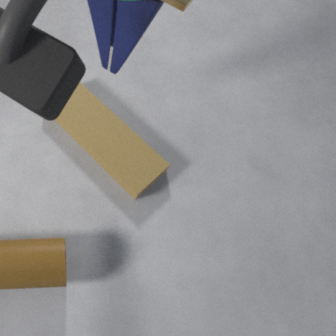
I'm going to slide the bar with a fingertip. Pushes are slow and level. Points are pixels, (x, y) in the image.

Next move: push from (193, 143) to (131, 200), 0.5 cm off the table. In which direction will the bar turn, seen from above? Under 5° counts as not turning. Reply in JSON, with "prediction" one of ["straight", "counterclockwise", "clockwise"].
{"prediction": "clockwise"}
